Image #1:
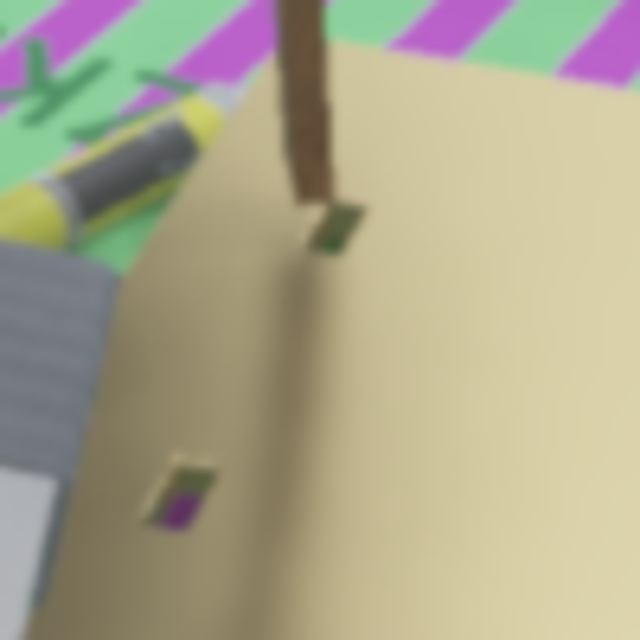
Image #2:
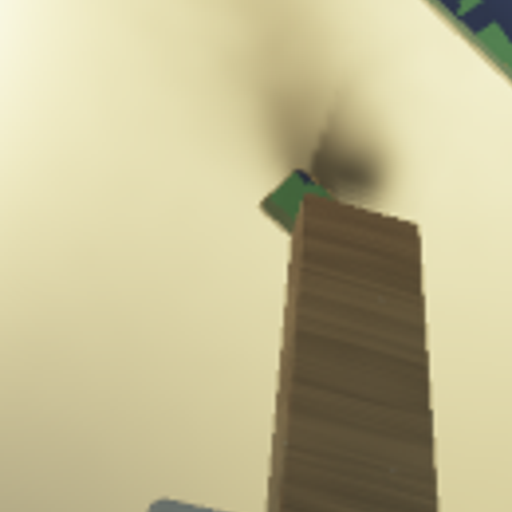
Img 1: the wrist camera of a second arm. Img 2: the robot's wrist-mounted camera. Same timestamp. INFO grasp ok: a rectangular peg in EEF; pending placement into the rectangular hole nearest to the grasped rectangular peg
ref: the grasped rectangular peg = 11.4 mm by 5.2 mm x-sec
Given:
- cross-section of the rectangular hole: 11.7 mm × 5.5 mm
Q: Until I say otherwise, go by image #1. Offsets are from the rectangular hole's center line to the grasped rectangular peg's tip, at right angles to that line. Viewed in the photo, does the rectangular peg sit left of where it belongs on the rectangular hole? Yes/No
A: Yes

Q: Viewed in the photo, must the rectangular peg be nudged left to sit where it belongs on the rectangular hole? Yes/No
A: No

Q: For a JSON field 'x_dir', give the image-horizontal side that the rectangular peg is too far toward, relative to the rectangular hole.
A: left

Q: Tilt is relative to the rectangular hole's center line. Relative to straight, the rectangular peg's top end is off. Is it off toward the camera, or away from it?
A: toward

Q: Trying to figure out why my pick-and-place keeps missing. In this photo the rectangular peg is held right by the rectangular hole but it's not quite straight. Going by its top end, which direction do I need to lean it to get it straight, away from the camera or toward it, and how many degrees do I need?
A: Away from the camera, 7°

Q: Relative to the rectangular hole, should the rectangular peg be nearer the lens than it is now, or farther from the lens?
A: Nearer

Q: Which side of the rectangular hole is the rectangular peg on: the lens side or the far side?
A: the far side

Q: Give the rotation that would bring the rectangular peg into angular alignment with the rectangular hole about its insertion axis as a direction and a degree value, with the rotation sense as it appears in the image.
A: clockwise 28 deg

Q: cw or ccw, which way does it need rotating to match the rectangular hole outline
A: cw

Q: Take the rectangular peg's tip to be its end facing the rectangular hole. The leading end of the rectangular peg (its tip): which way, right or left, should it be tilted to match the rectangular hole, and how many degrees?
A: Left, 2°
